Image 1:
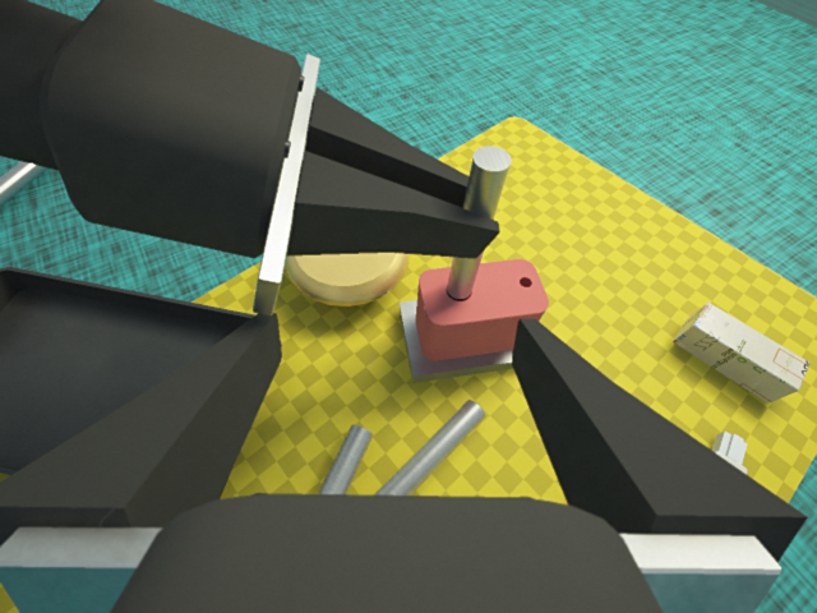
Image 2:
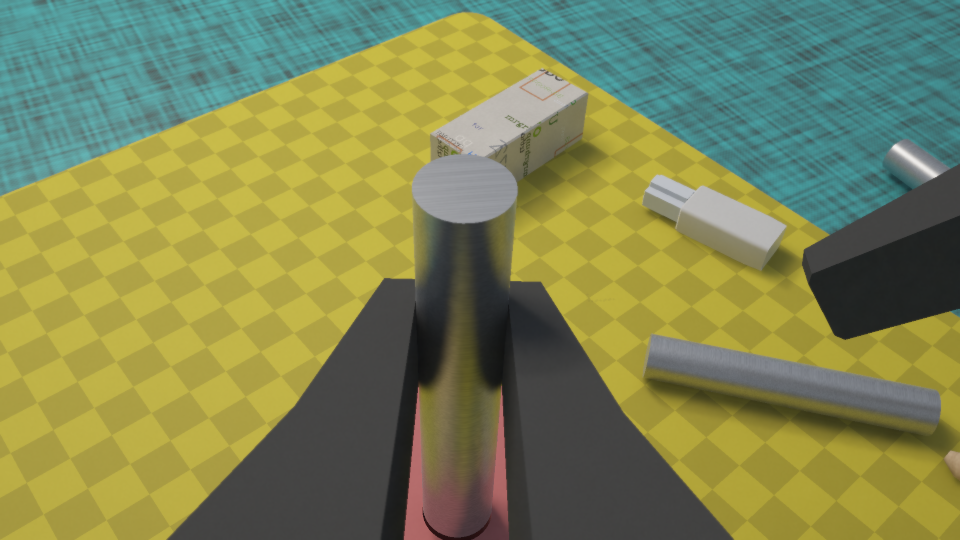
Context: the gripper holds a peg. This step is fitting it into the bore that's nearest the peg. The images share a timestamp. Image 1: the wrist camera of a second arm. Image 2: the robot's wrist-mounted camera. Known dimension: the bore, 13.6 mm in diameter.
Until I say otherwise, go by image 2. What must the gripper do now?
It's lined up and straight, so guide it straight in.
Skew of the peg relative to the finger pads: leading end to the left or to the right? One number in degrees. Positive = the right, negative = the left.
0.0
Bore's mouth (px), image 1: [459, 290]
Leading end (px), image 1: [459, 288]
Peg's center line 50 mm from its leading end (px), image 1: [476, 220]
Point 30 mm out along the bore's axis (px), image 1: [468, 254]
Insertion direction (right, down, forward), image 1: [-0.02, 0.52, 0.85]
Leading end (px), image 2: [457, 505]
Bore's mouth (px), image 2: [457, 509]
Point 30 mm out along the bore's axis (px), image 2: [459, 423]
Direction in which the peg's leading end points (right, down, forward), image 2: [-0.03, 0.69, 0.72]
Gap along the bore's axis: 2.1 mm
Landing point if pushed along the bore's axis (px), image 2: [457, 510]
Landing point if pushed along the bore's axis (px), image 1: [458, 290]
